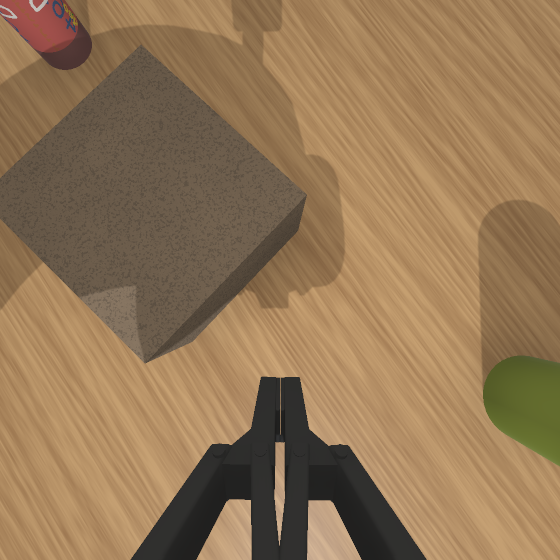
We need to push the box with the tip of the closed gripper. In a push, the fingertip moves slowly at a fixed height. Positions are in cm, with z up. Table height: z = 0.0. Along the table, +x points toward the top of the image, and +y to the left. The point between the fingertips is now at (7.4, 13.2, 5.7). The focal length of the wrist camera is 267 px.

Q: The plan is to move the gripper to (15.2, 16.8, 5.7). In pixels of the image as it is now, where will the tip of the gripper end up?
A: (213, 243)

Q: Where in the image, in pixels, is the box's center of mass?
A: (170, 217)

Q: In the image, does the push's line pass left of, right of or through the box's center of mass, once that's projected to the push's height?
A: Right of it

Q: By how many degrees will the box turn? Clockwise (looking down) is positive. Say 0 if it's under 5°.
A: -9
